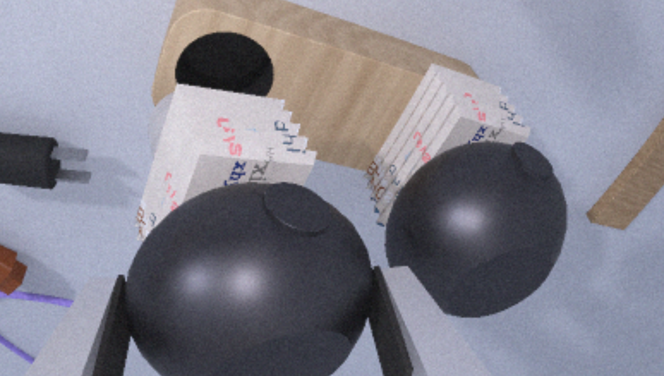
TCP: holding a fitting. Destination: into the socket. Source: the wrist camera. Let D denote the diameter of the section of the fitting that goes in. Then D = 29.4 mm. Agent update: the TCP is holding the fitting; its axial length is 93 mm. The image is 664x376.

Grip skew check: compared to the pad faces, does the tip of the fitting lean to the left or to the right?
Left
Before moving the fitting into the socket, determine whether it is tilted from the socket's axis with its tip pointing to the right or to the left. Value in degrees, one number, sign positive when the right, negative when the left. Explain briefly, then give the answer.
Tip at (190, 122)
50 mm back along its center line: (227, 231)
If it were straight, that would be at (179, 237)
The difference has a component of 47.8 px to the right
At about 3.87 px/mm, that's 47.8 / 3.87 = 12.4 mm
Its back end leans asin(12.4 / 50) = 14° that way, so its tip points to the left
Final answer: -14
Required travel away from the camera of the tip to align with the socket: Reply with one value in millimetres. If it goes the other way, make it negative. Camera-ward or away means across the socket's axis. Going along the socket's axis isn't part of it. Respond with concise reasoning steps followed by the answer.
Tip at (190, 122), socket at (224, 75)
Gap along the axis ≈ 3.6 mm
Pushed straight in, it lands at (191, 116)
Its miss has a component of 42.6 px further from the camera
Scale that way ≈ 2.51 px/mm
Offset = 42.6 / 2.51 = 17.0 mm
Final answer: -17.0
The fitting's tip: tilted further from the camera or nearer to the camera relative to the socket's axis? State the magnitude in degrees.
2° further
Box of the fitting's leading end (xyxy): [149, 86, 231, 155]
